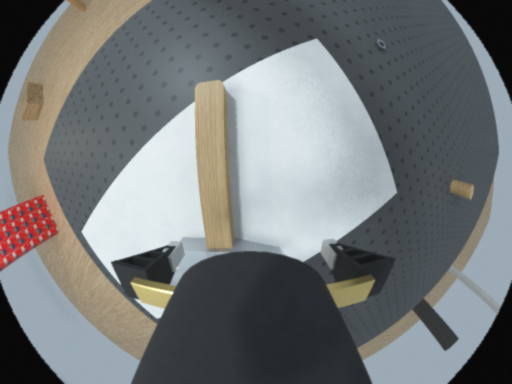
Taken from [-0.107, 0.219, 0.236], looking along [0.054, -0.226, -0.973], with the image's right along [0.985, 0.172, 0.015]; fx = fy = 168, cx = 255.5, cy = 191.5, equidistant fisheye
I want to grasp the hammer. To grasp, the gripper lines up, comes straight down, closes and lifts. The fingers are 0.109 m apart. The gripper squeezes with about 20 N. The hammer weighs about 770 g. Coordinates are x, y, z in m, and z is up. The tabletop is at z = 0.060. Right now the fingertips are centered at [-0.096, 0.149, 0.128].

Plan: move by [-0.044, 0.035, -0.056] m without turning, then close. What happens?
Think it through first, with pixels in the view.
Open fingertips: [167, 184] and [269, 181]
Their height above the table: 0.012 m
Way in: clear.
The fingers overlap it by 0.011 m from their tips.
Width at the pads: 0.027 m
Once gripped, the pads press on it head-on.
Weight: about 770 g
Center of mass: [218, 249], 0.076 m horizontally from the middle of where it's gripped
That's more twist than the pads can resist.
Answer: It swings in the fingers, since they grip too far from its center of mass.

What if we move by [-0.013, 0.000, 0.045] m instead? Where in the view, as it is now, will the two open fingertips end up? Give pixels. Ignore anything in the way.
[141, 279] and [327, 285]

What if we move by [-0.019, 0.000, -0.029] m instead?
[177, 228] and [292, 228]
